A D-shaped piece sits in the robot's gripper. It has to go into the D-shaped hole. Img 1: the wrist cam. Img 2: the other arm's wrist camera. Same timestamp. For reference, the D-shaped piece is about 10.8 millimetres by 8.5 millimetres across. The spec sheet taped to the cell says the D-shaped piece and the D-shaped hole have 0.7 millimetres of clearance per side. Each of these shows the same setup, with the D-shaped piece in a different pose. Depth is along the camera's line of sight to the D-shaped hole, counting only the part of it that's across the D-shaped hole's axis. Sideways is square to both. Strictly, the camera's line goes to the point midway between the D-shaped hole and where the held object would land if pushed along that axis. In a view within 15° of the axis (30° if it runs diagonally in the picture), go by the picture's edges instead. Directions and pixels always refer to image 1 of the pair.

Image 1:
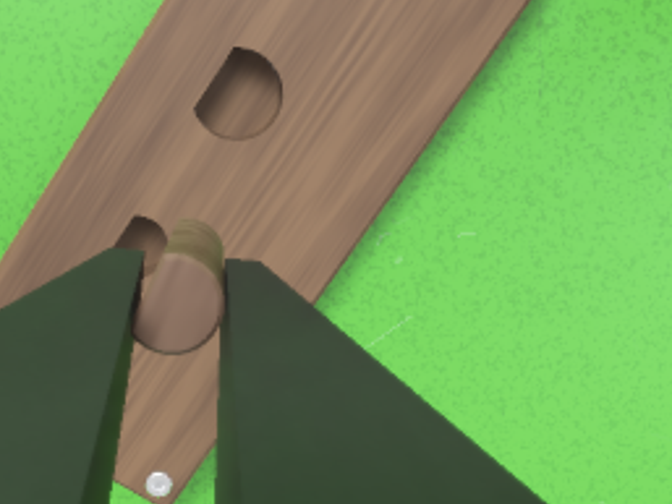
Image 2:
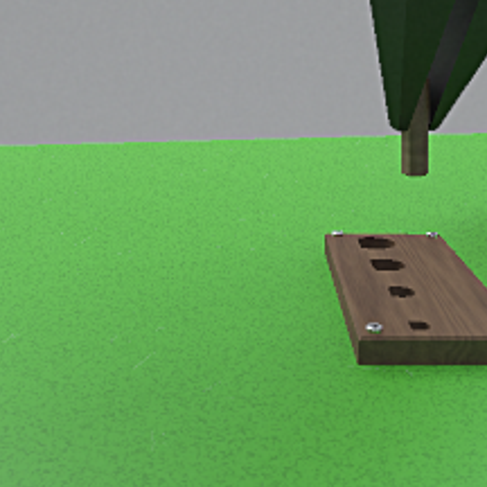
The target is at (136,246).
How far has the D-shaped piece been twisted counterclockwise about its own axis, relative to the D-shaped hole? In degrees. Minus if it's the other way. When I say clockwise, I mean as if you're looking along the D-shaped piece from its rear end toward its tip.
9

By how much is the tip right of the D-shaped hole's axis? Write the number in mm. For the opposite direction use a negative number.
10

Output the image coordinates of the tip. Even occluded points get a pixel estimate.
(186,254)

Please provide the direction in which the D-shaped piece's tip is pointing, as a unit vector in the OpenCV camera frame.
[-0.02, -0.15, 0.99]

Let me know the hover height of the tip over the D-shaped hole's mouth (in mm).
41 mm

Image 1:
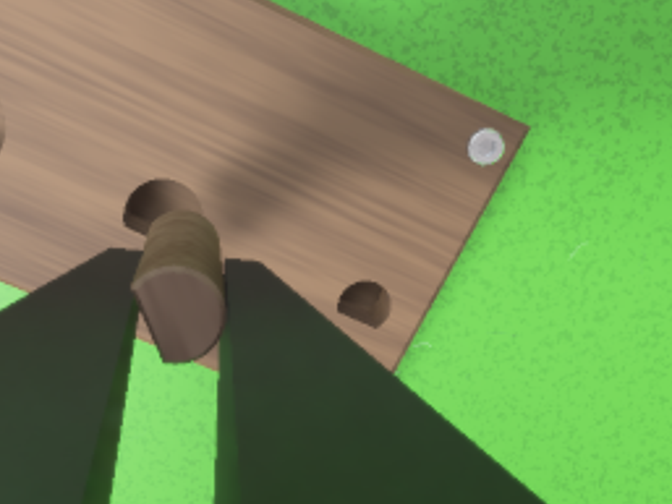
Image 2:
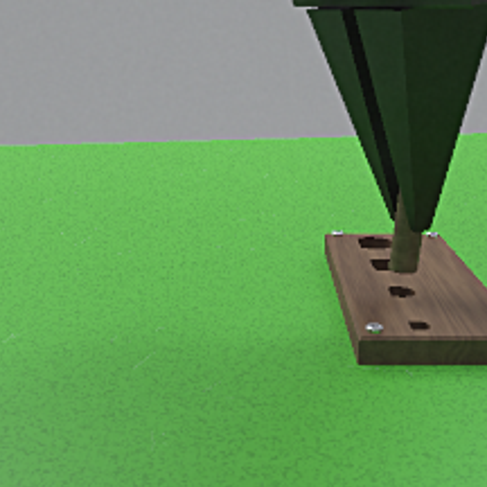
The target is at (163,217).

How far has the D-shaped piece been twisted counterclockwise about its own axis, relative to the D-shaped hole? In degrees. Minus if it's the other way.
-45

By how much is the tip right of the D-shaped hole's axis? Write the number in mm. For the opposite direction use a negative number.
3

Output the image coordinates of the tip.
(182,246)

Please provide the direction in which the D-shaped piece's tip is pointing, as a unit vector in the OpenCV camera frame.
[-0.04, -0.22, 0.97]

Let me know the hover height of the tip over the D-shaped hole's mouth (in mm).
9 mm

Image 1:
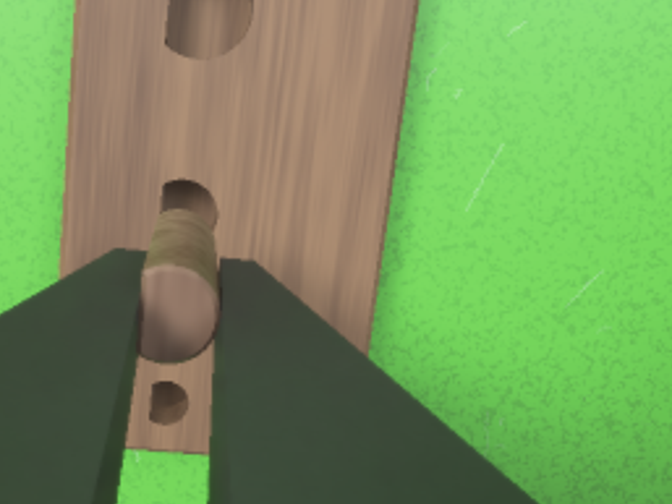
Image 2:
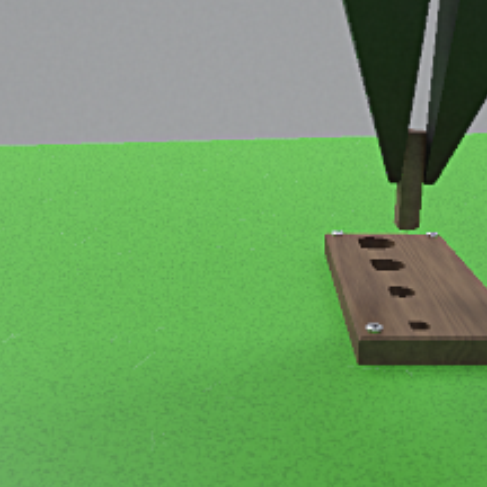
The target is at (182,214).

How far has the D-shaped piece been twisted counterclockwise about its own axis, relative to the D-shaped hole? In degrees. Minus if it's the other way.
0

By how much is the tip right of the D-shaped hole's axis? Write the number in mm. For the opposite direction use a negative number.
0

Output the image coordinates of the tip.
(177,246)

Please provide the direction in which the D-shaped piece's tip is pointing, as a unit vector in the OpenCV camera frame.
[-0.04, -0.22, 0.97]

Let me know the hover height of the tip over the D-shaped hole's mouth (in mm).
24 mm

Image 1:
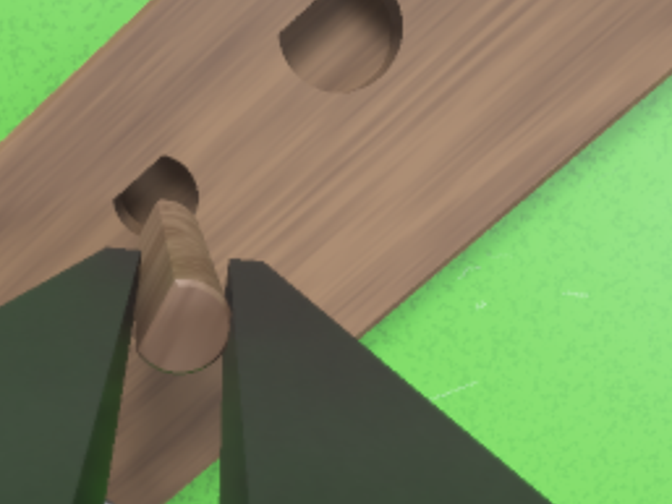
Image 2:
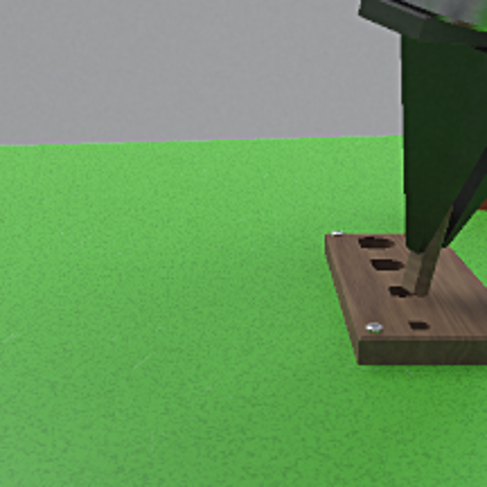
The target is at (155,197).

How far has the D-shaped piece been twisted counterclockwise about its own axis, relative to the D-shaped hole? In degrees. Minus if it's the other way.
20

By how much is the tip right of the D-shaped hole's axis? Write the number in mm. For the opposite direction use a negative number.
1

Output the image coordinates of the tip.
(162,236)

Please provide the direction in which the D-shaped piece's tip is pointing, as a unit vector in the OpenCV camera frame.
[-0.15, -0.30, 0.94]

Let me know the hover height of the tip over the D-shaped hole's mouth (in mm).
1 mm

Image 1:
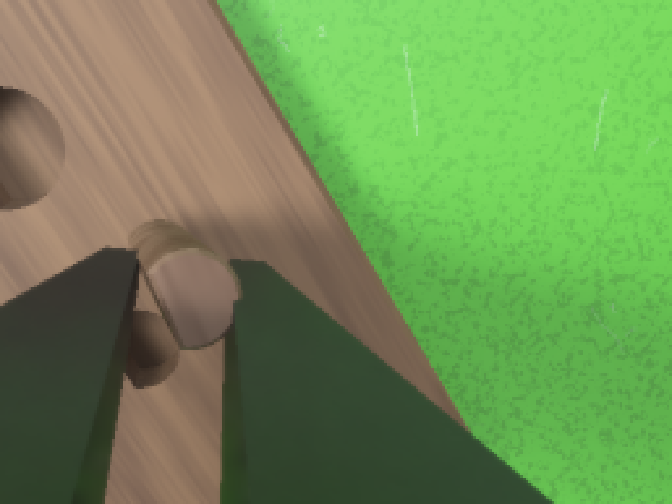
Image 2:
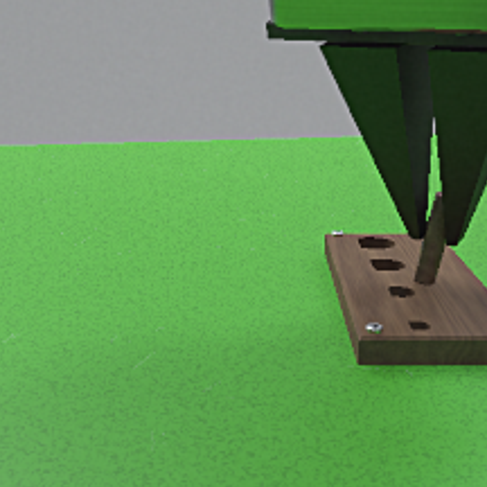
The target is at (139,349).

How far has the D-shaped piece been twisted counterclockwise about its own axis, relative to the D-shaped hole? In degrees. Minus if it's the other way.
-10

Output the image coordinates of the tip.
(158,257)

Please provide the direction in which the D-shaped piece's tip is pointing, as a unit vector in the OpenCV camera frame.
[-0.20, -0.12, 0.97]

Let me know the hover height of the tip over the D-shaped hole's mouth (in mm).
1 mm

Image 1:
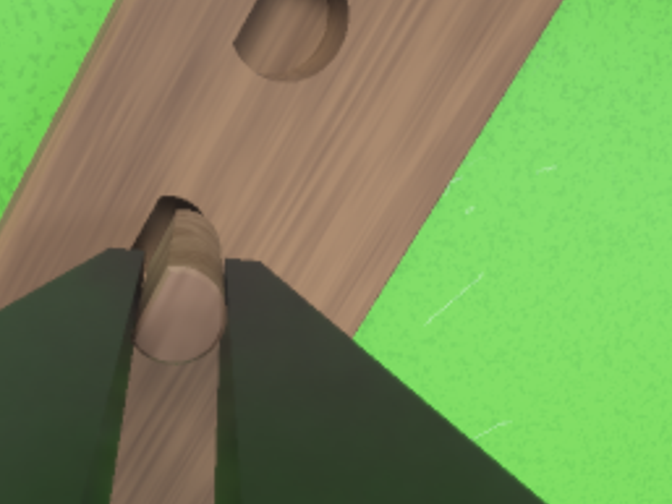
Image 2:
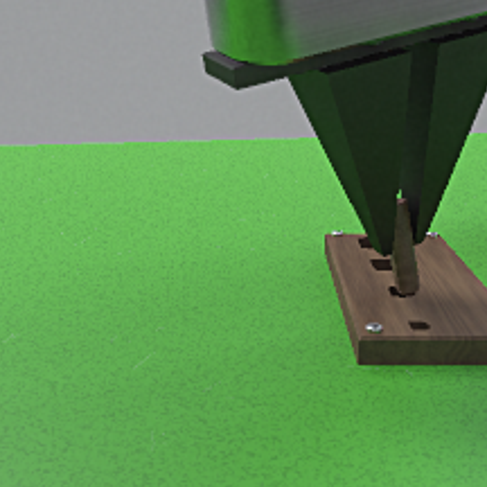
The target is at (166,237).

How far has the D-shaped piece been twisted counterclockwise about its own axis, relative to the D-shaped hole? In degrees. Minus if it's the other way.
2

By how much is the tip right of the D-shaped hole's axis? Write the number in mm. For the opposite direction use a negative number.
1

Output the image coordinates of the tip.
(182,246)

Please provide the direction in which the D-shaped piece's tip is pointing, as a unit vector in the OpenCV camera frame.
[-0.04, -0.22, 0.97]

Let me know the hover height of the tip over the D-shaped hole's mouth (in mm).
1 mm
